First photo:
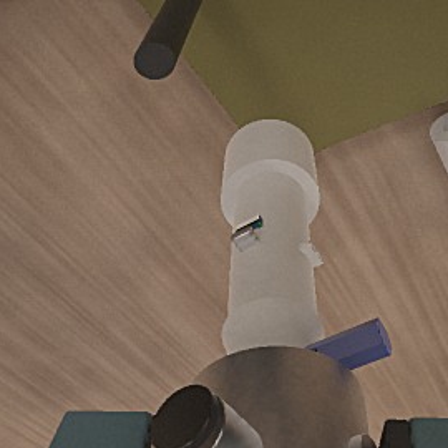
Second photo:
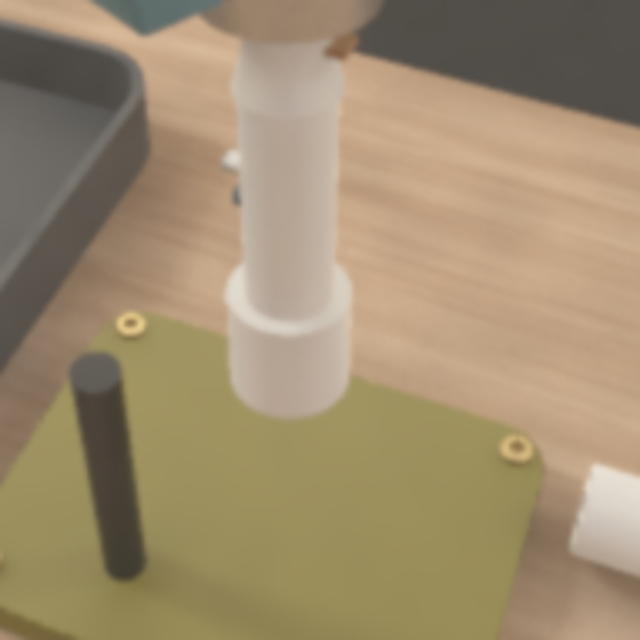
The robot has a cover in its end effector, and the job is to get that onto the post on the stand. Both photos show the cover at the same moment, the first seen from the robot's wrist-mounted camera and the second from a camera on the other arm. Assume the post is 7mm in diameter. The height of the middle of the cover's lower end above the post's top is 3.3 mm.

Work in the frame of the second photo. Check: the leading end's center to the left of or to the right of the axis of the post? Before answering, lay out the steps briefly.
Leading end at (289, 374), post at (95, 371)
Gap along the axis ≈ 3.3 mm
Pushed straight on, it lands at (289, 390)
Its miss has a component of 192.3 px right
Scale that way ≈ 7.64 px/mm
Offset = 192.3 / 7.64 = 25.2 mm
=> Right
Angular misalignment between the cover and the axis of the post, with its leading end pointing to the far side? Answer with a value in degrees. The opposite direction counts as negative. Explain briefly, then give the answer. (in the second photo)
If it were straight, the cover would be seen about 38° from end-on
It's seen about 43° from end-on
Its back end leans 43 - 38 = 5° to the far side, so its leading end points to the near side
=> -5
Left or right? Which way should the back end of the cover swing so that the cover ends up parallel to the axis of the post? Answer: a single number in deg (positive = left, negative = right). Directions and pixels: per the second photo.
-1
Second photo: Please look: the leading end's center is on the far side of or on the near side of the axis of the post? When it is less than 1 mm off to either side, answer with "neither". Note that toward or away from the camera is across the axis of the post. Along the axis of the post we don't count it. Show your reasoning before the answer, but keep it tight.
The second photo: leading end at (289, 374), post at (95, 371)
The first photo: leading end at (269, 157), post at (154, 61)
Let g be the gap along the axis, d the offset away from the second photo's camera, and s the offset to the right in the second photo
s ≈ 25.2 mm
In the second photo it looks -4.5 mm out along the axis: 0.62 g + 0.78 d - 0.1 s = -4.5
In the first photo it looks 7.7 mm out along the axis: 0.44 g - 0.89 d + 0.06 s = 7.7
Solving: g = 3.4 mm, d = -5.3 mm
=> Near side
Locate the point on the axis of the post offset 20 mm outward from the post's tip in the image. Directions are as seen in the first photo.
(128, 119)
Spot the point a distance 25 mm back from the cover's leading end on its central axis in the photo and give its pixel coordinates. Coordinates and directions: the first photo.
(270, 239)
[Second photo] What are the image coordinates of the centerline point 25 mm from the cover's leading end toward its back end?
(288, 226)
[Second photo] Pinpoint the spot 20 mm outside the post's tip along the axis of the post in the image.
(79, 270)
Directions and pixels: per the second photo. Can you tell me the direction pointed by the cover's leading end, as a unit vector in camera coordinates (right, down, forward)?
[0.03, 0.77, 0.64]
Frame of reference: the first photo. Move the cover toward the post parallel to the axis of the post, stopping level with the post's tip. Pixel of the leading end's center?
(270, 147)
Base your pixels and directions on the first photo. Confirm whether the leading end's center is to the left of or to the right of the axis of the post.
Right
